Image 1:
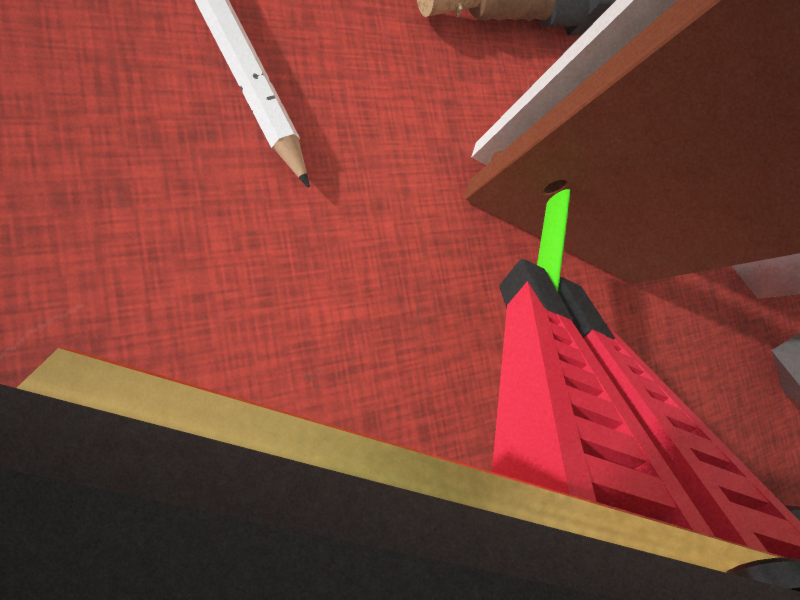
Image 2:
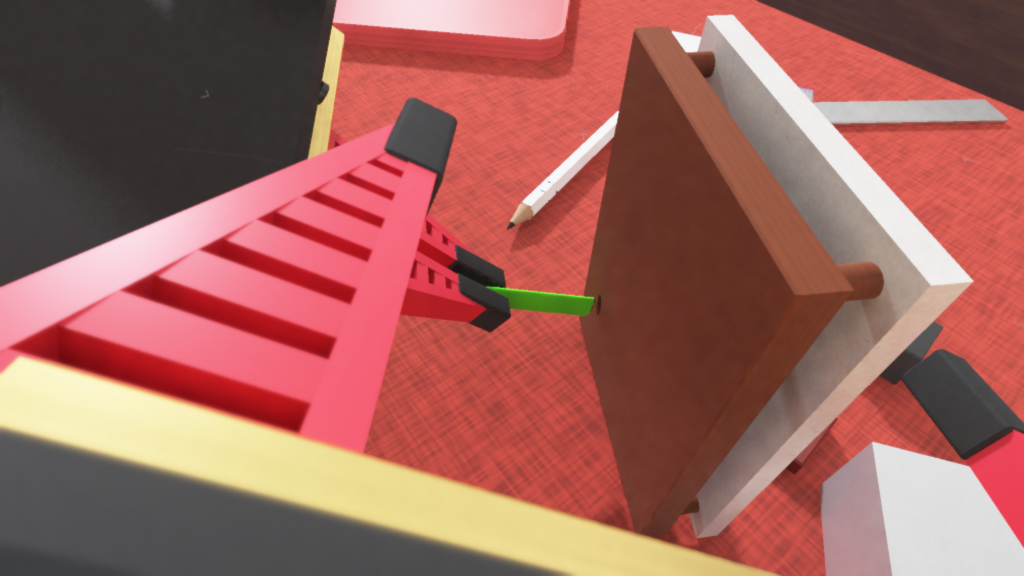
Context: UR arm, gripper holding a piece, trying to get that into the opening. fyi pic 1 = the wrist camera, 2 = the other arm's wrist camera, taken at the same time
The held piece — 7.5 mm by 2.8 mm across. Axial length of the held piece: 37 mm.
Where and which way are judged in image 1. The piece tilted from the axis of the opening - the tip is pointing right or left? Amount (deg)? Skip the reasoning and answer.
left, 4°
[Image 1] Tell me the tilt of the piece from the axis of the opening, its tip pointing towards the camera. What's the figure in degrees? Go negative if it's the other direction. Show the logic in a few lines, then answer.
Tip at (558, 196)
20 mm back along its center line: (549, 261)
If it were straight, that would be at (540, 269)
The difference has a component of 7.4 px towards the camera
At about 1.75 px/mm, that's 7.4 / 1.75 = 4.2 mm
Its tail end leans asin(4.2 / 20) = 12° that way, so its tip points away from the camera
Final answer: -12
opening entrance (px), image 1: (554, 187)
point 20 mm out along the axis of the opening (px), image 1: (536, 258)
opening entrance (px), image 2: (598, 305)
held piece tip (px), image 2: (590, 307)
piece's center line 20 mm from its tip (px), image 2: (521, 300)
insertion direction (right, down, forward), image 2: [0.99, -0.09, 0.10]
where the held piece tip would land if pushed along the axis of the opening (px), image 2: (600, 306)
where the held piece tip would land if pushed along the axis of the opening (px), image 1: (560, 187)
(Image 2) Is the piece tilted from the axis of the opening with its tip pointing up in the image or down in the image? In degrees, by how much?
down, 10°
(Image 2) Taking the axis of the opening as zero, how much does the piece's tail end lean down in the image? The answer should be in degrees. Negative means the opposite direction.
-10
